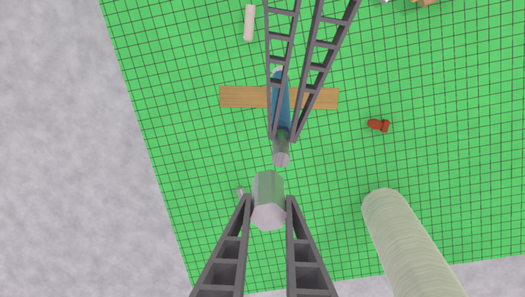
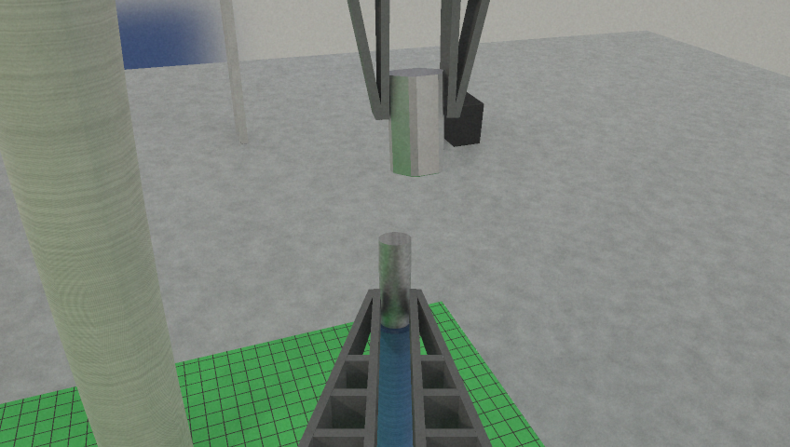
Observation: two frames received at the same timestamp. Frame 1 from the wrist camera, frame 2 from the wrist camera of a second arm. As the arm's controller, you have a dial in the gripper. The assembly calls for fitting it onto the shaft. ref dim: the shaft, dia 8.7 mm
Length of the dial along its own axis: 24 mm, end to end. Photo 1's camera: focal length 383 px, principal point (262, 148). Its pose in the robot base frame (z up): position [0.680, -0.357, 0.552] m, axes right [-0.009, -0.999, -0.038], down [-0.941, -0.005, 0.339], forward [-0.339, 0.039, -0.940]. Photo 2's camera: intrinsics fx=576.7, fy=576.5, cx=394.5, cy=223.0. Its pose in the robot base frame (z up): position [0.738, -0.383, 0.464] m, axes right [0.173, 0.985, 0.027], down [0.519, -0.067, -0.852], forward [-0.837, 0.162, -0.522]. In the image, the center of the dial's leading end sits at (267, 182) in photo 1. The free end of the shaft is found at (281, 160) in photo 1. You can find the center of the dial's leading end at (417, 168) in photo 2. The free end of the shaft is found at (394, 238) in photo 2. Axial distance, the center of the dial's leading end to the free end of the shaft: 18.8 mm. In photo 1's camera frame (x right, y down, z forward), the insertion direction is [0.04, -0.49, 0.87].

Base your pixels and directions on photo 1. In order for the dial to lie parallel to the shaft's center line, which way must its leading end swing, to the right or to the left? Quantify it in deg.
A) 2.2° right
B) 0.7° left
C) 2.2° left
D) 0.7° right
A
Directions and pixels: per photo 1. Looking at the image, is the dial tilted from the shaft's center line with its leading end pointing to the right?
no
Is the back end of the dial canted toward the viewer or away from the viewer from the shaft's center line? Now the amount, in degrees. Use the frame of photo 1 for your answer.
0.0°
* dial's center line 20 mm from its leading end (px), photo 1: (268, 211)
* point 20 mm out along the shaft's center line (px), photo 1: (281, 183)
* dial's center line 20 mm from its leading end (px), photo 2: (415, 88)
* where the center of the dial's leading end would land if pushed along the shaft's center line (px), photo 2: (416, 236)
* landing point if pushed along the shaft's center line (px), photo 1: (268, 160)
